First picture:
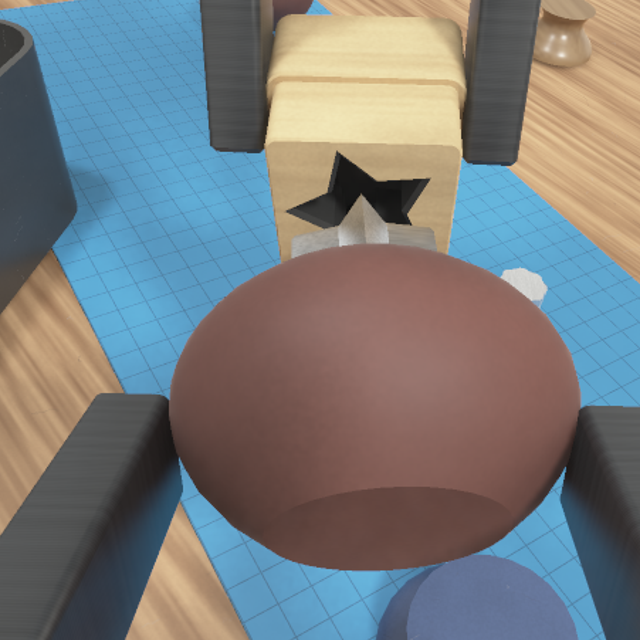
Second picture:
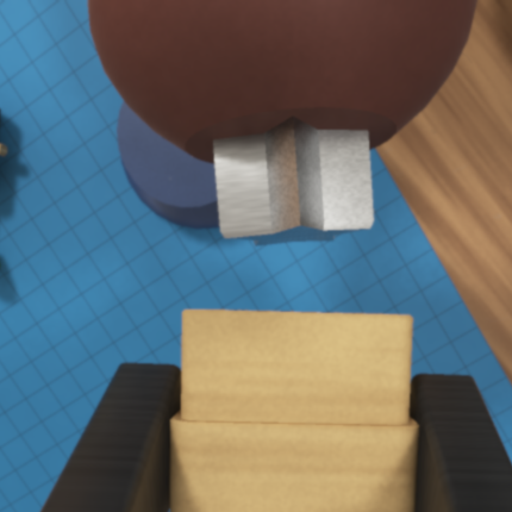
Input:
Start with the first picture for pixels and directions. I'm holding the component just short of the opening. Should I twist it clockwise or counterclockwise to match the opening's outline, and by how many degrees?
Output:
Counterclockwise, 17 degrees.

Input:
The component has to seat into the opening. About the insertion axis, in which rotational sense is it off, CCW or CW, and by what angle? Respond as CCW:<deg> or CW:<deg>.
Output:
CW:17

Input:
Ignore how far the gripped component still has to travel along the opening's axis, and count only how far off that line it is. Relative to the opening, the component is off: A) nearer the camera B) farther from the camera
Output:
A

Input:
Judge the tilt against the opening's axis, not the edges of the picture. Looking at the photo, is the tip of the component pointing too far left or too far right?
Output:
It's pointing too far left.

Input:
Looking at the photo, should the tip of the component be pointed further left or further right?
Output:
It should be pointed further right.

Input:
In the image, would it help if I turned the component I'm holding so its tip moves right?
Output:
Yes
